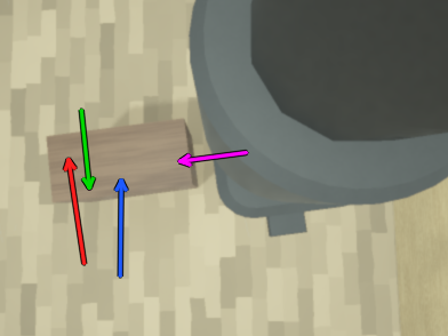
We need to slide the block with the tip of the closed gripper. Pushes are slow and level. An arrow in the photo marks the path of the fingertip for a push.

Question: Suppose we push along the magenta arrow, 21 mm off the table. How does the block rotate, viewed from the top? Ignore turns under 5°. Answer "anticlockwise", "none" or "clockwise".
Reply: none
